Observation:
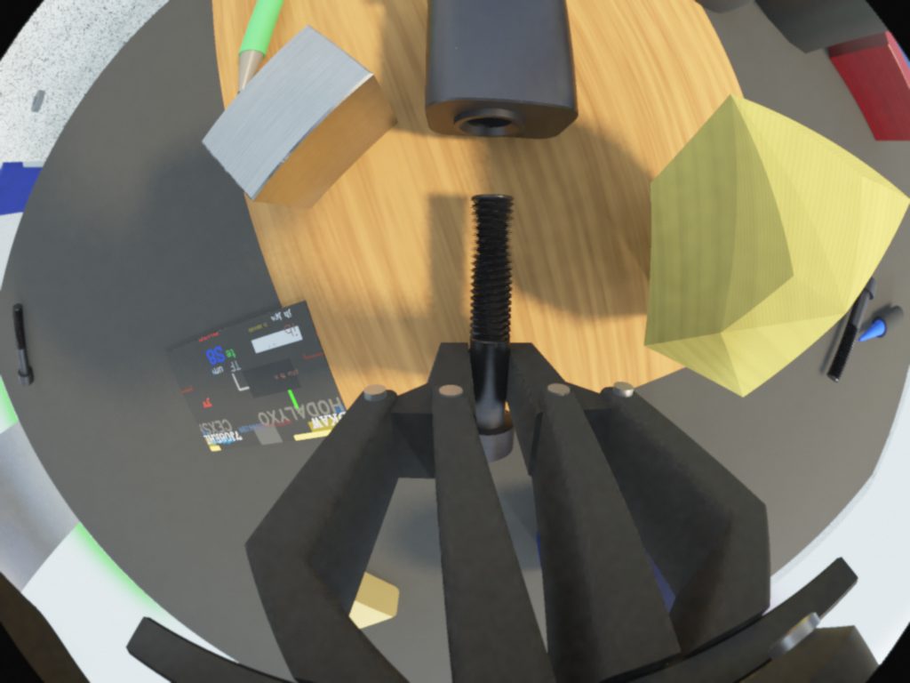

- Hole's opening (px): [489, 127]
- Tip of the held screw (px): [492, 196]
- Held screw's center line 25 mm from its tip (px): [491, 288]
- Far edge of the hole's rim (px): [489, 133]
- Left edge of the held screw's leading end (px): [470, 196]
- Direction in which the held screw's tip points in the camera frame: [0.00, -0.95, -0.31]
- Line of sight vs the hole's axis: 71 degrees
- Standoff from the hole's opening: 20.4 mm
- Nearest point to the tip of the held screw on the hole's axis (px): [489, 197]
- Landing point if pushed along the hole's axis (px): [492, 125]
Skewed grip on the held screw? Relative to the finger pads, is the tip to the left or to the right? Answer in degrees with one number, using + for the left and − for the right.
0
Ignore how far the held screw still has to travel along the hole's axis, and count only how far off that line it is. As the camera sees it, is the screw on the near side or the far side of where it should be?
the near side
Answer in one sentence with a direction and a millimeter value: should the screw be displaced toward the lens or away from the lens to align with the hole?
It should be displaced 1.5 mm away from the lens.
